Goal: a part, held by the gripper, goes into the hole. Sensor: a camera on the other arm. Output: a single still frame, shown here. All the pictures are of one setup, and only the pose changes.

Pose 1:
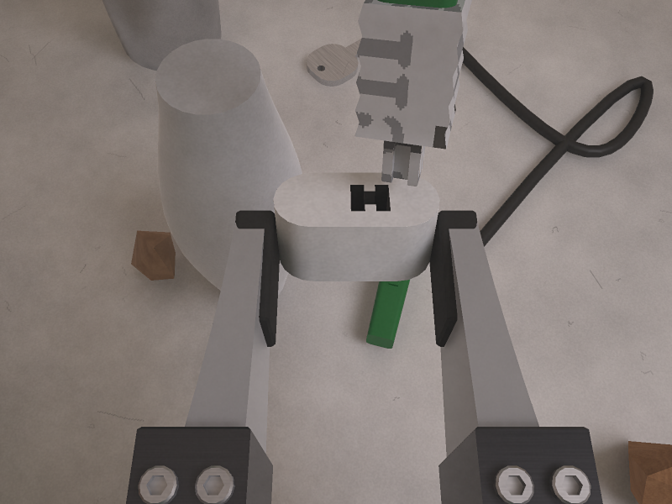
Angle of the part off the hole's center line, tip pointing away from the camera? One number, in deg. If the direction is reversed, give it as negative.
-7
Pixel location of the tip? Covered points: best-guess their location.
x=402, y=174
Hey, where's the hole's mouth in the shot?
x=370, y=197
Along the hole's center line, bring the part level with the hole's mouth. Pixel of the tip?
x=400, y=196

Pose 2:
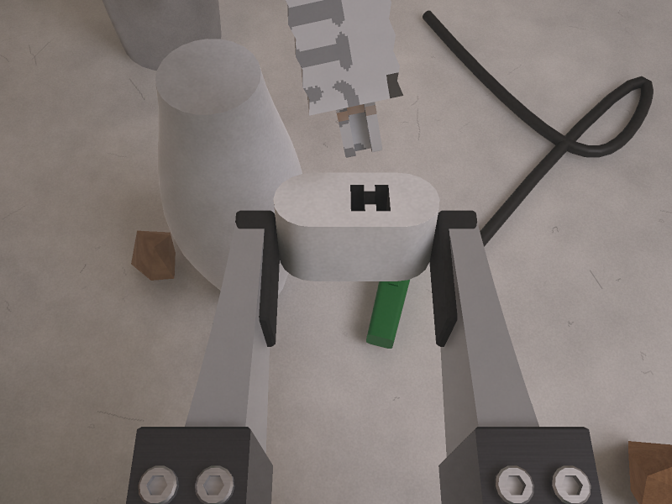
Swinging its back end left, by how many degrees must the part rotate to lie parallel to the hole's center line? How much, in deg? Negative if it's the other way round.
-12
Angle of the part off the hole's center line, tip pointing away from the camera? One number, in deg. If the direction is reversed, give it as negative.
-11
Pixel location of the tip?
x=362, y=146
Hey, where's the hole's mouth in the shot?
x=370, y=197
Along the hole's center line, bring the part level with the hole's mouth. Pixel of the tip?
x=360, y=192
